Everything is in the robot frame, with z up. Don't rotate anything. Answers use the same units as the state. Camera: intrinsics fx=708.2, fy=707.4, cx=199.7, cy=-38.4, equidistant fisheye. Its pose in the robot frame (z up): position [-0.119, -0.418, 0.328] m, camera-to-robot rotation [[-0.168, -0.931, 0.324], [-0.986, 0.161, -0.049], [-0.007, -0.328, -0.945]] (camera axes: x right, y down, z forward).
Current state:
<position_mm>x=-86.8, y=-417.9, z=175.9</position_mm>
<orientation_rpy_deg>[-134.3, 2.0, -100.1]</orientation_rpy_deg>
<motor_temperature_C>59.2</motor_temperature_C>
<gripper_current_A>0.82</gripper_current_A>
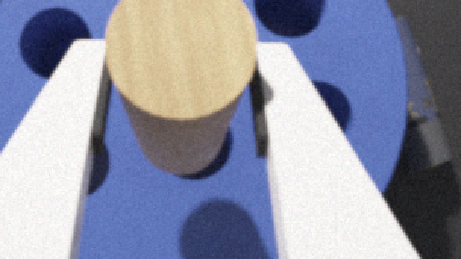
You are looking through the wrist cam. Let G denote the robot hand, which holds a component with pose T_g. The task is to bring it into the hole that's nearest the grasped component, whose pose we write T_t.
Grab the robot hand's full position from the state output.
x=-86.8, y=-417.9, z=175.9
